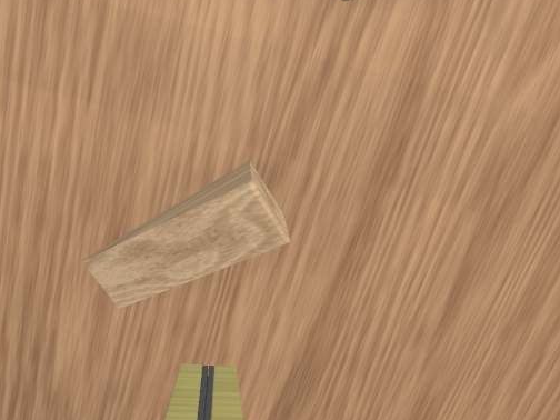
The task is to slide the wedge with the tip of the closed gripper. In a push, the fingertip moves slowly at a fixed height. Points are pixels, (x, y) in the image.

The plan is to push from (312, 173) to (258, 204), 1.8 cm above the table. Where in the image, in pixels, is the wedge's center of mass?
(203, 232)

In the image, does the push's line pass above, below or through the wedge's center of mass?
Through it

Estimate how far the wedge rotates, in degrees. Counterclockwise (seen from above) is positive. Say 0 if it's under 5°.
0
